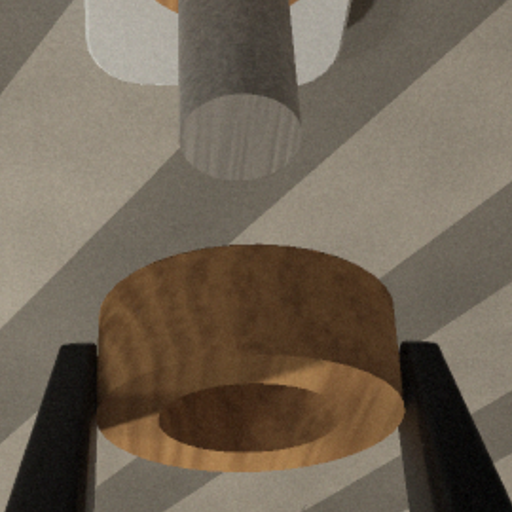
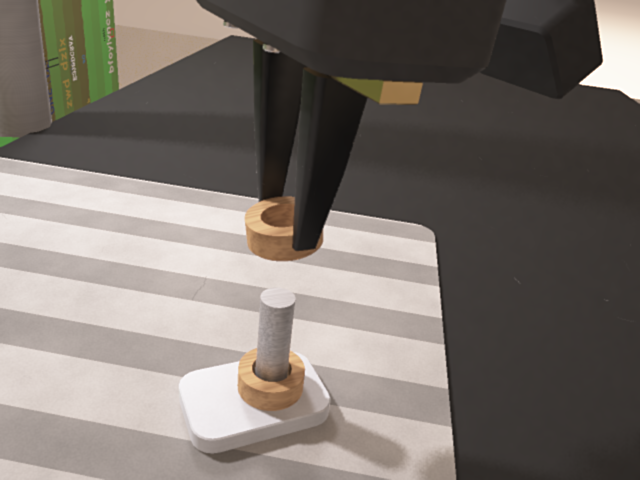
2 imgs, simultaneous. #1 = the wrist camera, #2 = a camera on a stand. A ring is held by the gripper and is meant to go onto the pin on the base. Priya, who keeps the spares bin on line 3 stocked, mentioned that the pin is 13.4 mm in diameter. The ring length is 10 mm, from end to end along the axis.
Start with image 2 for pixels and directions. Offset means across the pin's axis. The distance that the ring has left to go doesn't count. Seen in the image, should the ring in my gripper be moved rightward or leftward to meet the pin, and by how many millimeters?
Leftward, 0.9 mm

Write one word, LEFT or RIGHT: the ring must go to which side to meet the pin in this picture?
LEFT

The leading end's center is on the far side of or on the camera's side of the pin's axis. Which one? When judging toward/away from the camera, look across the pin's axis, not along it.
Far side

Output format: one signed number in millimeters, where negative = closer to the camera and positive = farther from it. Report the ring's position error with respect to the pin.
1.0

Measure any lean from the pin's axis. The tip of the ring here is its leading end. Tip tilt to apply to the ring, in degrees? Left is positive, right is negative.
+8°

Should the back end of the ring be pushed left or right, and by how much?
Right, 8°

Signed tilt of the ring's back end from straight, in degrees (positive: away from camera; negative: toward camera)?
-4°

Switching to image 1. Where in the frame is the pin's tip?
(240, 139)

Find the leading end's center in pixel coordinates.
(245, 317)

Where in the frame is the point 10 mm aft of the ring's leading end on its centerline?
(249, 415)

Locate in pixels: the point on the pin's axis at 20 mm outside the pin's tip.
(248, 285)

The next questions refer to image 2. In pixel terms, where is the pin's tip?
(278, 297)

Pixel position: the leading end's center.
(285, 240)

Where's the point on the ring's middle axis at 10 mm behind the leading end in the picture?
(283, 216)

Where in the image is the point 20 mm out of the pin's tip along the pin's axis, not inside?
(281, 252)

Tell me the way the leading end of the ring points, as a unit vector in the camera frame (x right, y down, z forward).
[0.02, 0.84, 0.54]

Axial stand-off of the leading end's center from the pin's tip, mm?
24.8 mm

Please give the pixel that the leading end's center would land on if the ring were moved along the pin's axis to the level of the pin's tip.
(280, 296)

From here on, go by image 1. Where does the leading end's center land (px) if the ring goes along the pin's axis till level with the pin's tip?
(236, 130)
